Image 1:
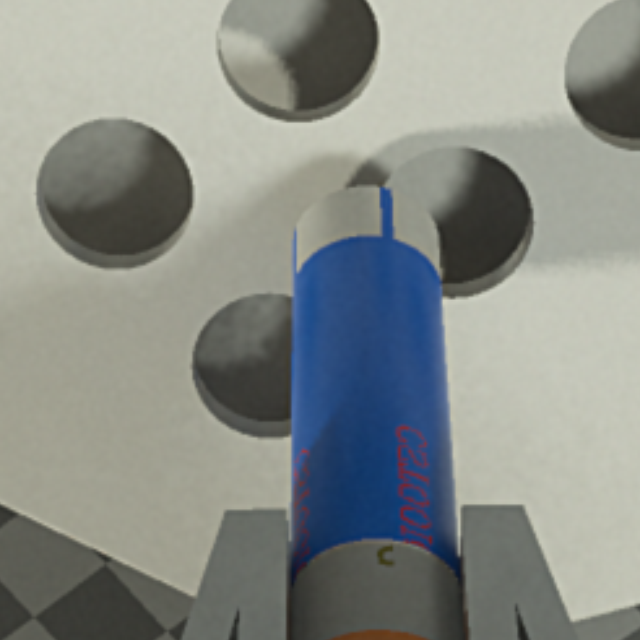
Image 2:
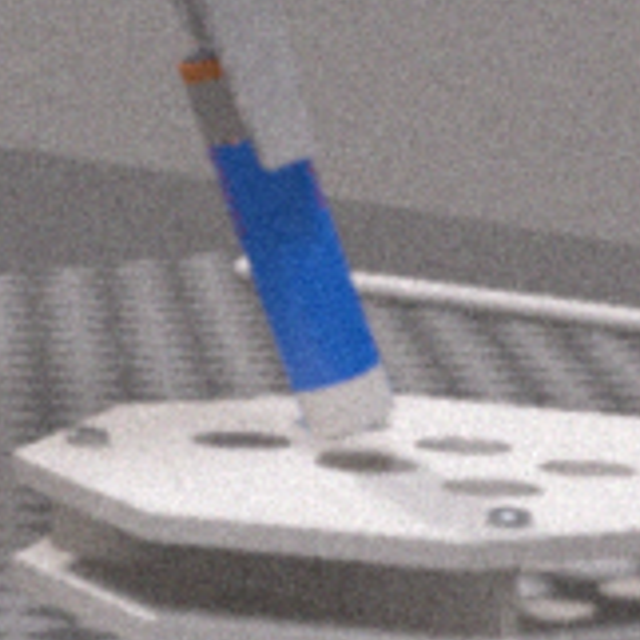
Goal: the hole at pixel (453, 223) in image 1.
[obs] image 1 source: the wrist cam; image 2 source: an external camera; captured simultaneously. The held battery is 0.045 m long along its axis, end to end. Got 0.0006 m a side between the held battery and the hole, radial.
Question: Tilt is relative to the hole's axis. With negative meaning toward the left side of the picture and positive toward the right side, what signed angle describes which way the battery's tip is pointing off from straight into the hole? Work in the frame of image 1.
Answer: +2°
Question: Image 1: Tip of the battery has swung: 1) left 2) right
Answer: 2
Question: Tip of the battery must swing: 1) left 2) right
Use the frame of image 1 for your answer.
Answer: 1
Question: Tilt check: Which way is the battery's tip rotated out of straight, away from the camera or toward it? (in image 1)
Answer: The tip is rotated 21° toward the camera.
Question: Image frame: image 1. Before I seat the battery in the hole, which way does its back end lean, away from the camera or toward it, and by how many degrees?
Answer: Away from the camera, by 21 degrees.
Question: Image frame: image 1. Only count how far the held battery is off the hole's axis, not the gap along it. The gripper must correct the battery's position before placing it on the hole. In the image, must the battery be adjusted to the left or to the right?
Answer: To the right
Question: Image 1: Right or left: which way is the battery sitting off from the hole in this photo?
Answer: left
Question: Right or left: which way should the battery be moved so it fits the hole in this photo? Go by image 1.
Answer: right
